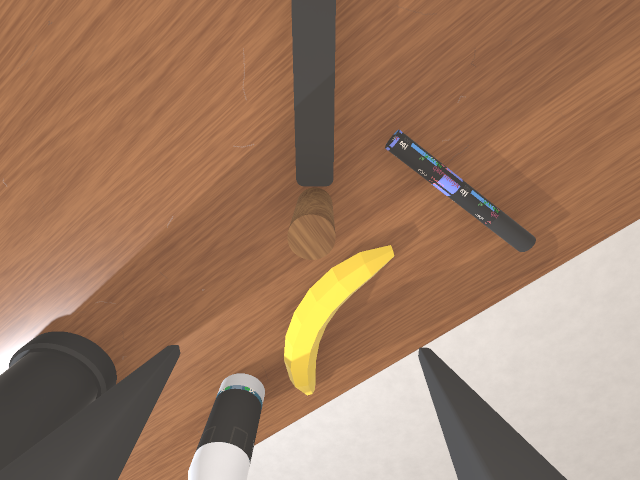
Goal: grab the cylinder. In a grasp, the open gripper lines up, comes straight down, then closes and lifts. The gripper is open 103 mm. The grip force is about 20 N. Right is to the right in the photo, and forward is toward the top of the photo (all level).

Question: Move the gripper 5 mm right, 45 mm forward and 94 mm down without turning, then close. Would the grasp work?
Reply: No.
